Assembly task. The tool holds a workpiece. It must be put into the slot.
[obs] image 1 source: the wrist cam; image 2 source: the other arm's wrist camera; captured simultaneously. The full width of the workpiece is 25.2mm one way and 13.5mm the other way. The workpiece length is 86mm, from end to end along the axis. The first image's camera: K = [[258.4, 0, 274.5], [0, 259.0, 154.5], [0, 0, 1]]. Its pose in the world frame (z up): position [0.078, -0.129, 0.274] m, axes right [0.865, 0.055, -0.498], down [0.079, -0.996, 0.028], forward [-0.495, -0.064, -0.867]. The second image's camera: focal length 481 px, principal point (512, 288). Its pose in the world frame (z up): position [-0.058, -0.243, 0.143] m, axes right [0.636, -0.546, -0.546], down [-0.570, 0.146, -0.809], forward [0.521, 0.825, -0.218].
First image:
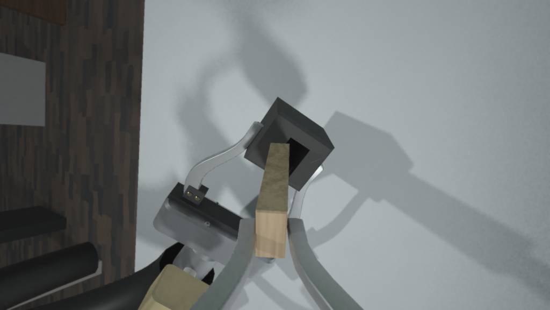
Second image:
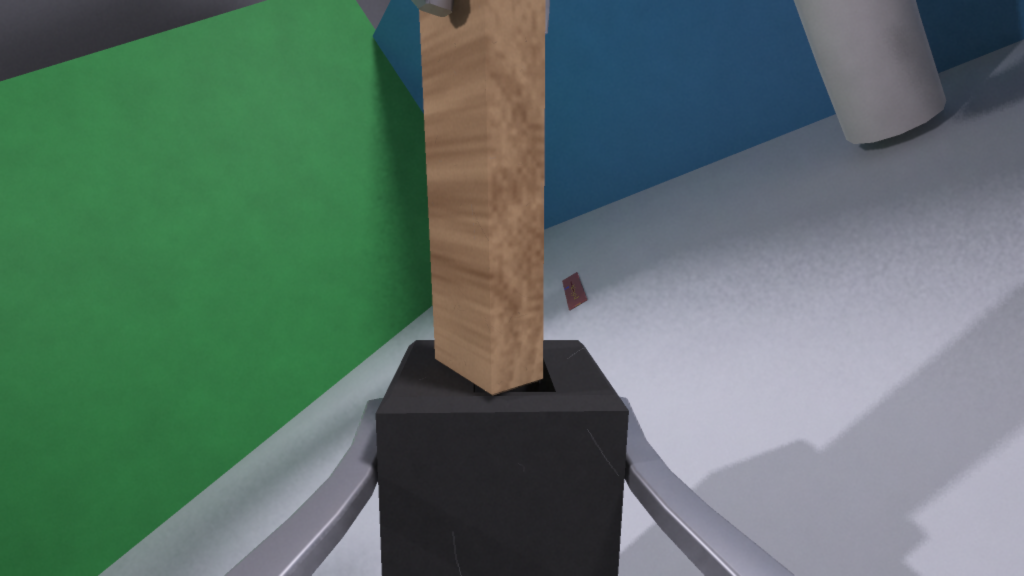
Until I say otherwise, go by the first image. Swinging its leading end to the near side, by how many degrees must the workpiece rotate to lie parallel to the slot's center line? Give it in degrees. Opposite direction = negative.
-1
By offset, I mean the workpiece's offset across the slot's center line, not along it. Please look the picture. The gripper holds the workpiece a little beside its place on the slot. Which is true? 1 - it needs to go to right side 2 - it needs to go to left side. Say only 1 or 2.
1
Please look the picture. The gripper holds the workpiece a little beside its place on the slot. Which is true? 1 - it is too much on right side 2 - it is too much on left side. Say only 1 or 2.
2
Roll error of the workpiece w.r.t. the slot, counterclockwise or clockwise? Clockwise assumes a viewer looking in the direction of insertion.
Counterclockwise
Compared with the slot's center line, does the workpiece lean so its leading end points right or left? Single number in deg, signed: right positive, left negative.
2
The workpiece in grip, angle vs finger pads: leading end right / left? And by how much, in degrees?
Right, 6°
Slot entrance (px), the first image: (288, 159)
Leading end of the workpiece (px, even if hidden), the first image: (279, 159)
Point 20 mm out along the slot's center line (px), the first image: (289, 170)
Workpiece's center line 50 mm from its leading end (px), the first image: (275, 193)
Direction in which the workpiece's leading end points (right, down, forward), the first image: [0.06, -0.38, 0.92]
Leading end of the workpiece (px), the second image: (486, 370)
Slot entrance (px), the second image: (510, 368)
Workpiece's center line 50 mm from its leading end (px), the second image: (481, 148)
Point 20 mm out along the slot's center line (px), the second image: (512, 286)
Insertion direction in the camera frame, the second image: [-0.02, 0.98, 0.19]
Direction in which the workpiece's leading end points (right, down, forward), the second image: [0.01, 0.98, 0.22]
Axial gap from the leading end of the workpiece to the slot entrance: 1 mm
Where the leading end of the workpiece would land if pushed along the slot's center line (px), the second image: (486, 373)
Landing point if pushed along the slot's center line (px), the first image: (279, 158)
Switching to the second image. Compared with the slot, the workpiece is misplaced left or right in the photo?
Left
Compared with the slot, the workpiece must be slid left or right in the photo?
Right
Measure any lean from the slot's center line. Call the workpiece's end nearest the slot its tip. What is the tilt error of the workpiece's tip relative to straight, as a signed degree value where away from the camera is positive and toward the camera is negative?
+2°
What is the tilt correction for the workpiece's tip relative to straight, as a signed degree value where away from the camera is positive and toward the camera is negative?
-2°
